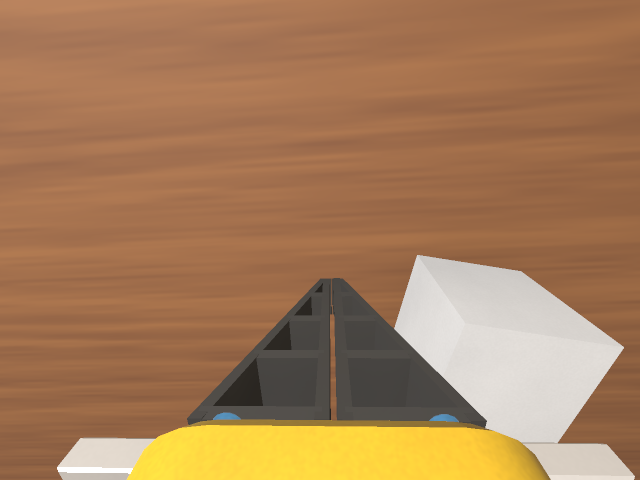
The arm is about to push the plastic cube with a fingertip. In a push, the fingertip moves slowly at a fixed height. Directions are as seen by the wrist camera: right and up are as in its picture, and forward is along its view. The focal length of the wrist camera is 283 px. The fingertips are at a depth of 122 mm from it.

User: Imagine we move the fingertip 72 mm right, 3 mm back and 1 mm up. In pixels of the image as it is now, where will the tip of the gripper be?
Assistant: (502, 281)

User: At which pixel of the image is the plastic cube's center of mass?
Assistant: (476, 342)

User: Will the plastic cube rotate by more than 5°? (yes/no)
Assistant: yes
